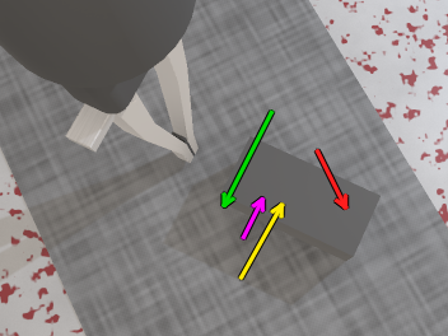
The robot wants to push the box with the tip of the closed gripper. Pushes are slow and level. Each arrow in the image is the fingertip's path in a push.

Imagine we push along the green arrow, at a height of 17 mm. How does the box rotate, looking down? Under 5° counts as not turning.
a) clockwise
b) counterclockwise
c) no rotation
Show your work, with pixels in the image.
The push goes from (271, 112) to (224, 205).
In the image, it goes mostly down.
The center of mass is at (299, 200).
The push's line passes left of the center of mass.
Pushing down, left of the center of mass, turns it counterclockwise.
Answer: b
